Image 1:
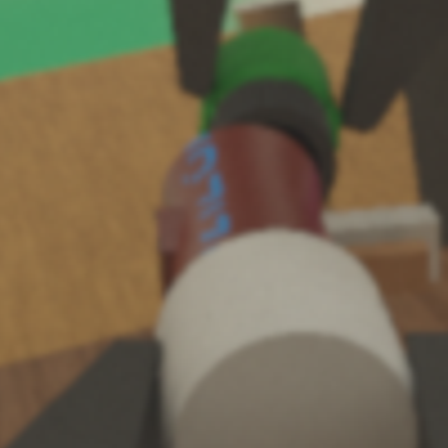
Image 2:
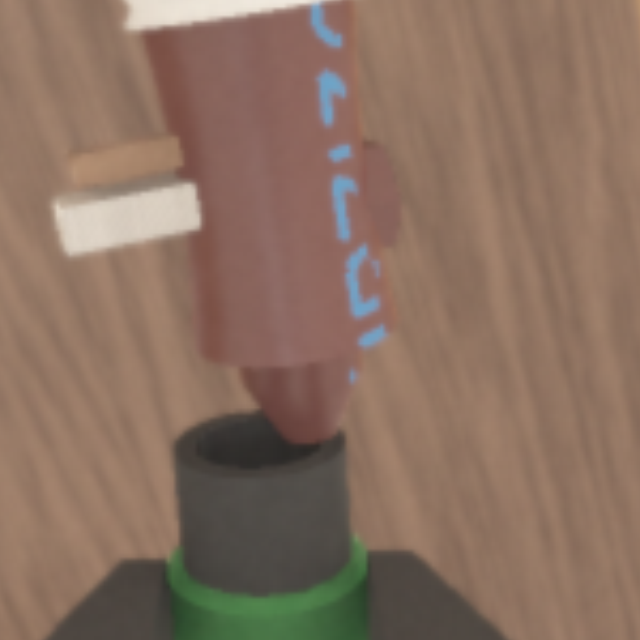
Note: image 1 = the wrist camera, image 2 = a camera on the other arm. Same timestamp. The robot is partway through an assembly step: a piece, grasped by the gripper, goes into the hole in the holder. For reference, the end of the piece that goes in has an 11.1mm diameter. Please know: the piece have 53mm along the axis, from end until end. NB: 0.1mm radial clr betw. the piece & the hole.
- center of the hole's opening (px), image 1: (272, 168)
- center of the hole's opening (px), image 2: (258, 441)
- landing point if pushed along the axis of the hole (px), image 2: (311, 435)
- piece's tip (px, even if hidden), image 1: (233, 166)
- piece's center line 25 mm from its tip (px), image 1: (256, 267)
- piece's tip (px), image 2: (311, 431)
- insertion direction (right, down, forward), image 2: [0.07, 0.98, 0.19]
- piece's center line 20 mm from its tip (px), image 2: (278, 218)
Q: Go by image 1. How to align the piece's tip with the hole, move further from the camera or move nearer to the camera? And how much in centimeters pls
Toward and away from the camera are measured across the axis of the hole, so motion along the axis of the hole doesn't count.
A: further, 0.06 cm
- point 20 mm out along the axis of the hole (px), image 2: (243, 224)
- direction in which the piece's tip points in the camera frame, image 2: [0.16, 0.97, 0.20]
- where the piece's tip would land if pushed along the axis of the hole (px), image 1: (232, 165)
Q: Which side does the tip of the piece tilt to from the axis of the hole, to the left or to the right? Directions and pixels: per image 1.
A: left
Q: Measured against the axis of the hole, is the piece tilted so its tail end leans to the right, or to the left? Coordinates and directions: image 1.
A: right
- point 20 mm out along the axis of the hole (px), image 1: (279, 245)
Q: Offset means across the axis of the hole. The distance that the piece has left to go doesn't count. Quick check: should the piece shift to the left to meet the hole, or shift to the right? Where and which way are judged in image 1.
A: It should shift to the right.
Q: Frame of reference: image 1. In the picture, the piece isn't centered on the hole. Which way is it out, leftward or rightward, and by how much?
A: Leftward, 4.8 mm
